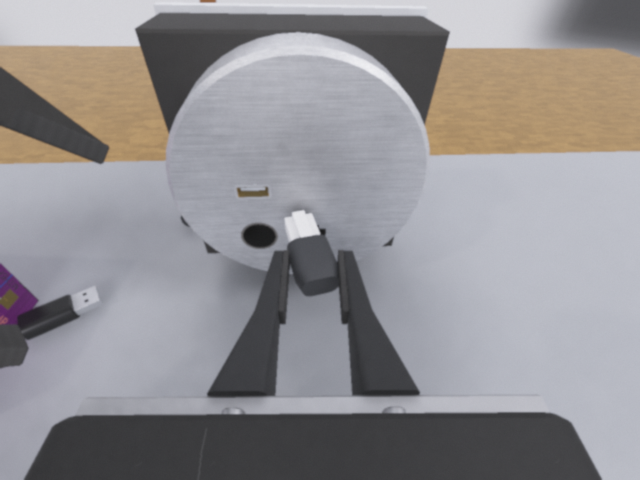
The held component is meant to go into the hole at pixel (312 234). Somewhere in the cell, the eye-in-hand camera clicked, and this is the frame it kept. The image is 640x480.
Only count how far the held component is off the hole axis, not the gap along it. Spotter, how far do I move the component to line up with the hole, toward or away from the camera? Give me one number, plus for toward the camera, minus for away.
-12 mm
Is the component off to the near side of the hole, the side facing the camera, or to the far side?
near
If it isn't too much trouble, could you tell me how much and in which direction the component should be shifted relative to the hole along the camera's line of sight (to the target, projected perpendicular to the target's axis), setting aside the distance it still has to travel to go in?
12 mm away from the camera
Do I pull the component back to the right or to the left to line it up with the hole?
right
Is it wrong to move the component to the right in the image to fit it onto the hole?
No
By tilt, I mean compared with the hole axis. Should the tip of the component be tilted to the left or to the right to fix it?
The tip should be tilted to the right.
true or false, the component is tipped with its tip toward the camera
true
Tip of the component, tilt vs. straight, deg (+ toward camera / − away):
2°
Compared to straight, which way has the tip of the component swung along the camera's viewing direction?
Toward the camera
